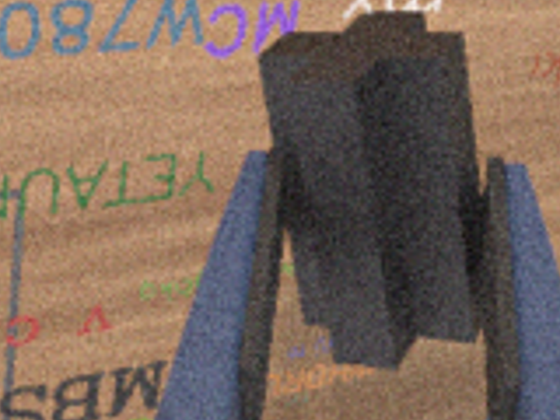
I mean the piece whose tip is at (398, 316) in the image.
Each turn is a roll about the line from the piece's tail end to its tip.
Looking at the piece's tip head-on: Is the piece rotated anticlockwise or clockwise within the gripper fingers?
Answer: Anticlockwise
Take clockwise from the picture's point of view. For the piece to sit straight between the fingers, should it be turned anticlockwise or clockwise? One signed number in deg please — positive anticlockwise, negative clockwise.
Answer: 21
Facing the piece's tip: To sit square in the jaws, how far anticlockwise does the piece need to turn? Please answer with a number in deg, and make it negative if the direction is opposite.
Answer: -21
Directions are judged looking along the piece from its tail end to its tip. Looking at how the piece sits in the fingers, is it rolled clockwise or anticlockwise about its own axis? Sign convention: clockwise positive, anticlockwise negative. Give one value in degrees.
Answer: 21
